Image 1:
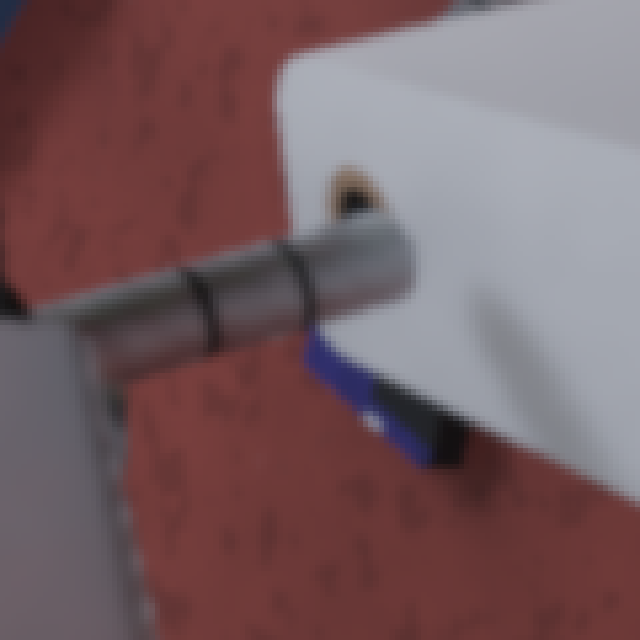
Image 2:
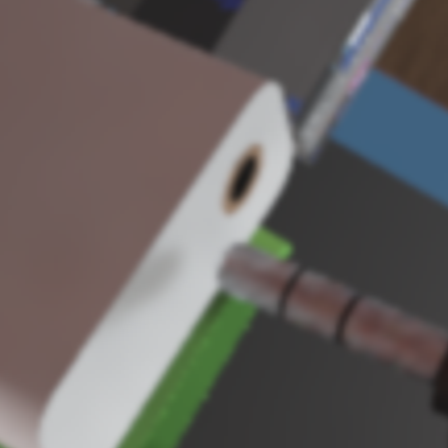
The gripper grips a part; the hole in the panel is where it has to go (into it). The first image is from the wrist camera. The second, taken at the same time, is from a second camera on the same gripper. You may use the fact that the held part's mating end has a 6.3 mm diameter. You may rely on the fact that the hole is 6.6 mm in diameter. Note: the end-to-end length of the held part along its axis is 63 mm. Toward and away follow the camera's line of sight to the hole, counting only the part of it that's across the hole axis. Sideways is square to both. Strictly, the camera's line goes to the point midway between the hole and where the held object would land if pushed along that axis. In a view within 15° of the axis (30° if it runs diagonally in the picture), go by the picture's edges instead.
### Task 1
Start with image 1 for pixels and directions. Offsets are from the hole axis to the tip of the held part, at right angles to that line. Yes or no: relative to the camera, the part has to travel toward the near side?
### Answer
No
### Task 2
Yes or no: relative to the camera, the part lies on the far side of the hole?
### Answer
No
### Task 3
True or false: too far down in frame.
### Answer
True
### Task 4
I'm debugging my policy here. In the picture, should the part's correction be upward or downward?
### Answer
Upward
